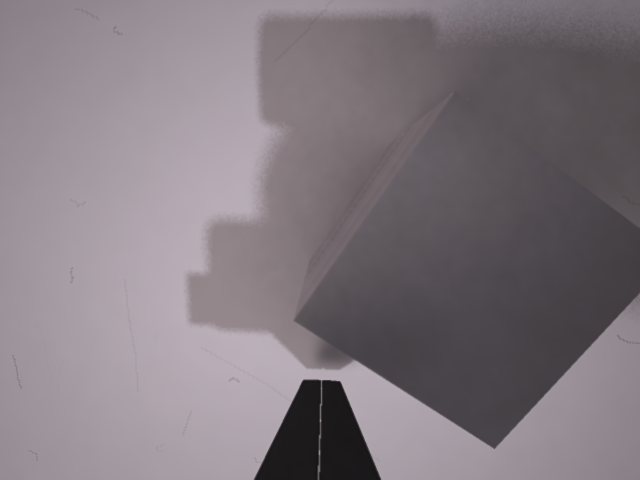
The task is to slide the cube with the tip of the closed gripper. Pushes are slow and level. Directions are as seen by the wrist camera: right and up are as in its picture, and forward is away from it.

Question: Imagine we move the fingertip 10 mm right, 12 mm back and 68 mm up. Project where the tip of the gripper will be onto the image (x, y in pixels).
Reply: (350, 209)

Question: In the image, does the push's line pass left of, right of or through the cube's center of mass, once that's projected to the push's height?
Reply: Left of it

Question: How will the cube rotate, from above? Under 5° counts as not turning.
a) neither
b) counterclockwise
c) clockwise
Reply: c

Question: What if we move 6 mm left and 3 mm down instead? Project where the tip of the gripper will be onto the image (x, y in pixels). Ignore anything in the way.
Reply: (305, 393)

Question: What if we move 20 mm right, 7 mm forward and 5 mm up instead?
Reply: (369, 365)
